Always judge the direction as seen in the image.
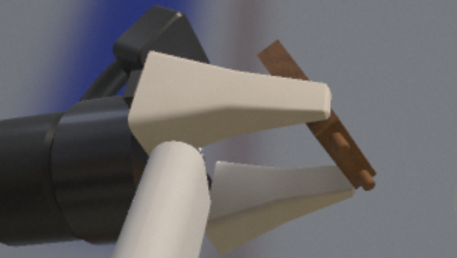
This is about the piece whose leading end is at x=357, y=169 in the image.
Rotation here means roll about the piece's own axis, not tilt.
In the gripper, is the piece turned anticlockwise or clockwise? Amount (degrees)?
anticlockwise, 11°
